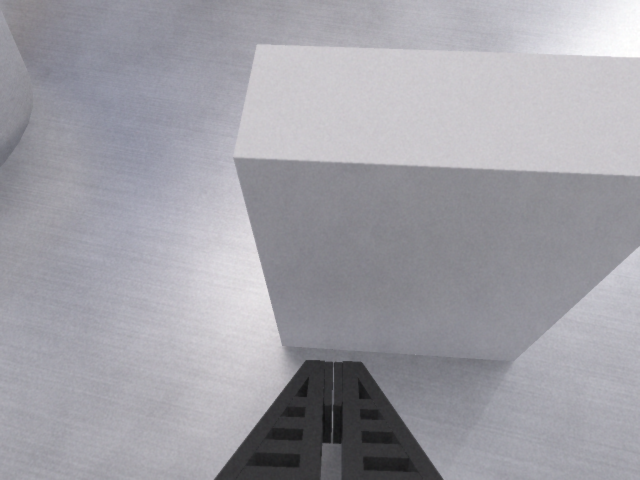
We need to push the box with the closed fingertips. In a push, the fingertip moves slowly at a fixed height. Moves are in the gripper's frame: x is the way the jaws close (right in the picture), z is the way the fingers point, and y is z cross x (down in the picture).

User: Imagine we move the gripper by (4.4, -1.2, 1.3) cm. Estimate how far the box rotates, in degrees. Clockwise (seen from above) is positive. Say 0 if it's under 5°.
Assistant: -9

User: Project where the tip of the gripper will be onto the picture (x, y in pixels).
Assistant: (506, 315)

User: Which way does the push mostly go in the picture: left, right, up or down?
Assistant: right

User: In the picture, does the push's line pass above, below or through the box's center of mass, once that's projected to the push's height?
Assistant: Below it

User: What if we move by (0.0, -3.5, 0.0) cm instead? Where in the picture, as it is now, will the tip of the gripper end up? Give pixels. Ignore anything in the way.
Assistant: (336, 243)

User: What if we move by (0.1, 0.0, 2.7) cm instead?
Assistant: (337, 327)

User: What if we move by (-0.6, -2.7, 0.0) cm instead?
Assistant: (308, 276)

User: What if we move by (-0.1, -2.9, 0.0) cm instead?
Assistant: (330, 267)

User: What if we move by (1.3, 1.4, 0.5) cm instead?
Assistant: (381, 416)

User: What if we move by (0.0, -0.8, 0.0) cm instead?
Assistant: (334, 351)
